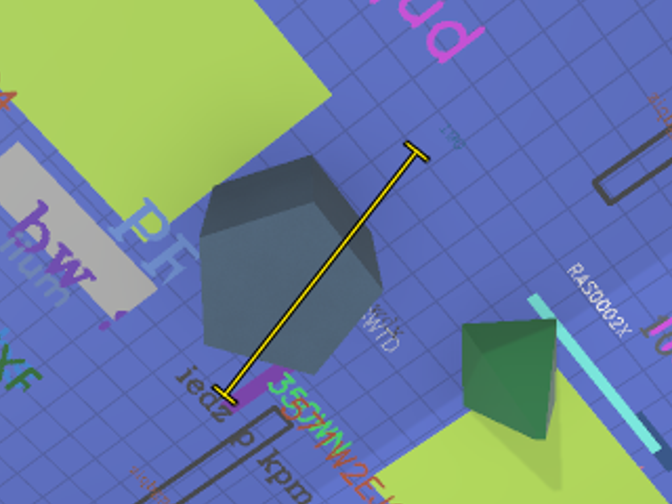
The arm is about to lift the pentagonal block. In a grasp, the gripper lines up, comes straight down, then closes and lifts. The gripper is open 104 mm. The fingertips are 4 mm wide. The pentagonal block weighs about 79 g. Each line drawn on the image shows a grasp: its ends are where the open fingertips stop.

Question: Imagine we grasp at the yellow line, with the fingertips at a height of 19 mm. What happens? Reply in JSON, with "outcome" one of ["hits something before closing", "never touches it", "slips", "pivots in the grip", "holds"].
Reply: {"outcome": "holds"}
